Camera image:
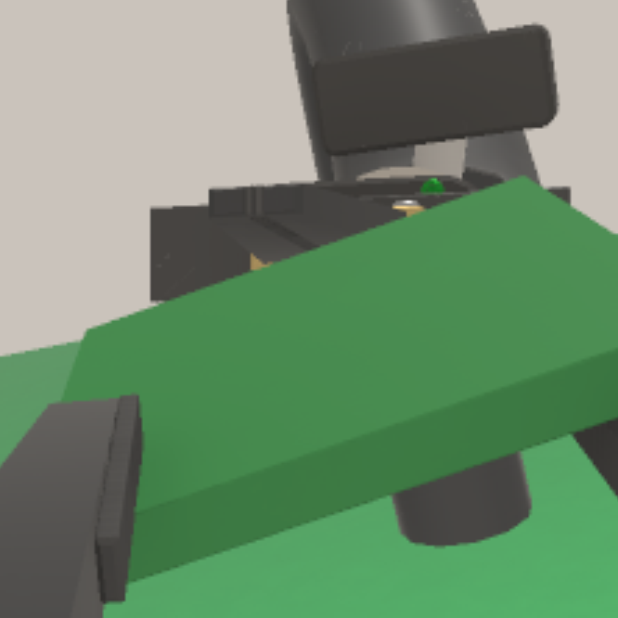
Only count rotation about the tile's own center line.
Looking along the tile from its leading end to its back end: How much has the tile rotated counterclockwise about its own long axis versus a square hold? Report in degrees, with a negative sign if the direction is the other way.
-15

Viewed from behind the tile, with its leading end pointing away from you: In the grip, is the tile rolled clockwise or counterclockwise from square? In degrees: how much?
15 degrees counterclockwise

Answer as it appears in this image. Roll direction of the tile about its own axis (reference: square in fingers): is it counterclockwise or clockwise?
counterclockwise

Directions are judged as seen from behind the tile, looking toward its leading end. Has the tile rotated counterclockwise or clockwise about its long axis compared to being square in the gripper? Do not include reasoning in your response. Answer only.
counterclockwise
